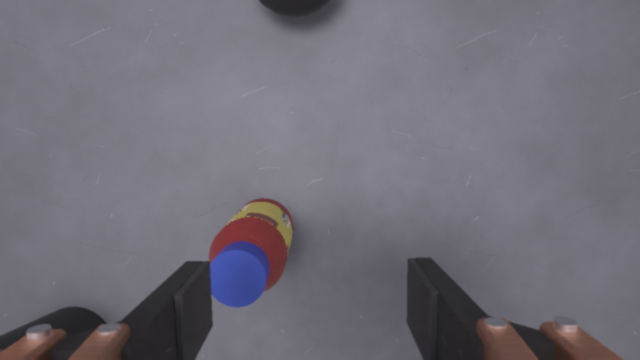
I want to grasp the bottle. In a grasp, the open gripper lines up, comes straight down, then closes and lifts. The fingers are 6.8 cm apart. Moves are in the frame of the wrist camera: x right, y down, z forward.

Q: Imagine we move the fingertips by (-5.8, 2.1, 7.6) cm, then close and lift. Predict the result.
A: A finger hits the bottle on the way in.

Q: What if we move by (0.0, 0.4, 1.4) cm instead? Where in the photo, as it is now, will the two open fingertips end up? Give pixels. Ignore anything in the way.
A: (220, 295) and (399, 292)

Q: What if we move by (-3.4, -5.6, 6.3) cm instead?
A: (173, 146) and (311, 144)

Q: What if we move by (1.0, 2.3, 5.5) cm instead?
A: (261, 311) and (404, 309)

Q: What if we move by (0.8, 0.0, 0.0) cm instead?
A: (233, 293) and (428, 290)

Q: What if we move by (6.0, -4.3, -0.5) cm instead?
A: (385, 170) and (585, 167)

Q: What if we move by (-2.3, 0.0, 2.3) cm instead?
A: (168, 278) and (337, 276)
